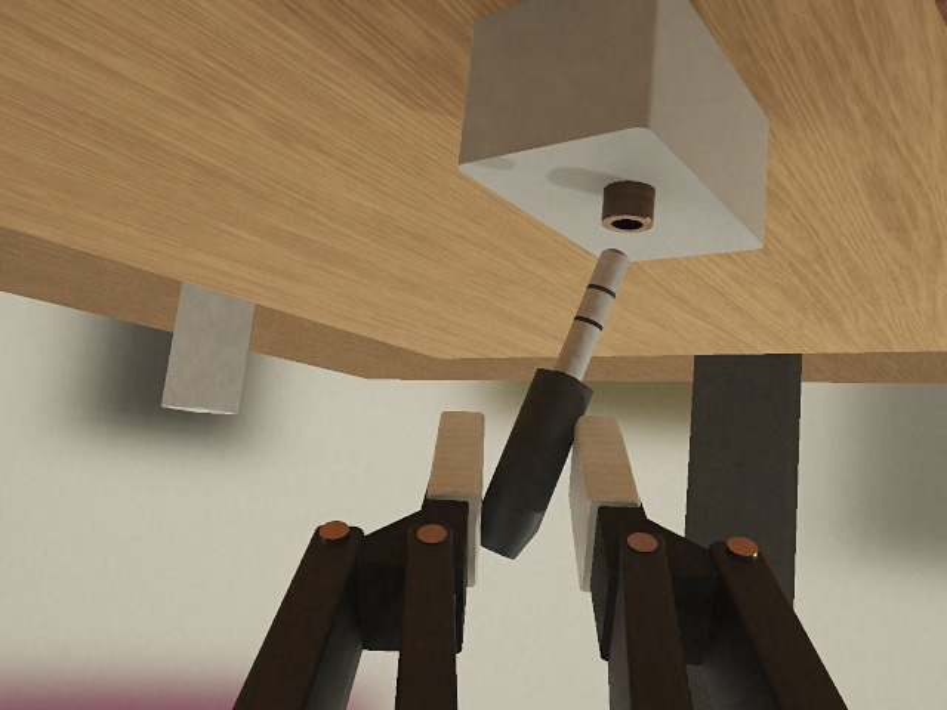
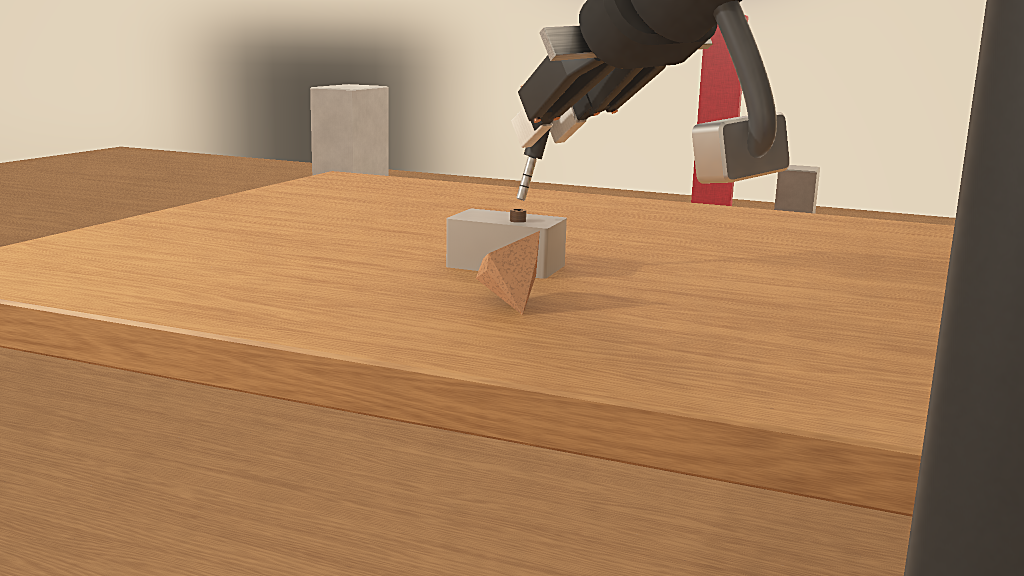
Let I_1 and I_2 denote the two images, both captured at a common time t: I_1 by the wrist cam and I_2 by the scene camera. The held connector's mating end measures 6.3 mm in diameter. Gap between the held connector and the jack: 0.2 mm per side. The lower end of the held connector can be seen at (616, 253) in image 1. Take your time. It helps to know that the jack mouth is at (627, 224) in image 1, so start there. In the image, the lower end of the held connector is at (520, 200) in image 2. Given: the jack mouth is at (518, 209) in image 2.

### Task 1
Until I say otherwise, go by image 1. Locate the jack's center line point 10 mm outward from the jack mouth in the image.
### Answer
(623, 268)

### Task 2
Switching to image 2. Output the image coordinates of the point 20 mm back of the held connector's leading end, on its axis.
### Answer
(528, 171)

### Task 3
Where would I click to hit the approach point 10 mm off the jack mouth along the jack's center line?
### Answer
(518, 195)

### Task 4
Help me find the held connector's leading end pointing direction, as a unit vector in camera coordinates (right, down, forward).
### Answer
[-0.27, 0.96, 0.09]

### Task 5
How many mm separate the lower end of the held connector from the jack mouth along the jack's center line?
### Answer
6.6 mm

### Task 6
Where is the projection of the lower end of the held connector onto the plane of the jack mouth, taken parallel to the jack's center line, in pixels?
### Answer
(520, 209)

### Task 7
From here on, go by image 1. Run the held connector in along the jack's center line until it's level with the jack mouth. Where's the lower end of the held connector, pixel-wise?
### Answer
(619, 223)

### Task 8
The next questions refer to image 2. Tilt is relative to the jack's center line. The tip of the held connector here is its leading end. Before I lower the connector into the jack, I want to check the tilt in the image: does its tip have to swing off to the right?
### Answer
Yes

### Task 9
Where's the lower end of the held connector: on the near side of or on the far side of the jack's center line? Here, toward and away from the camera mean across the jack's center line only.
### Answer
far side

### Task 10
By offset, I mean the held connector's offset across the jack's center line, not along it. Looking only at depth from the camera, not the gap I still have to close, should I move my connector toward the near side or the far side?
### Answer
Toward the near side.

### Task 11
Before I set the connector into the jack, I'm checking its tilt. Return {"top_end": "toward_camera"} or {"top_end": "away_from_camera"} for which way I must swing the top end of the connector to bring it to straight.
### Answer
{"top_end": "toward_camera"}

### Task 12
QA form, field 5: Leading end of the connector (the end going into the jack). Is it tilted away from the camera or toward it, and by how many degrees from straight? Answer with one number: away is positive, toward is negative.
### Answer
-10°

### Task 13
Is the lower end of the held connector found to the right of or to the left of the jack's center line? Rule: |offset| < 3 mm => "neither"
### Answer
neither
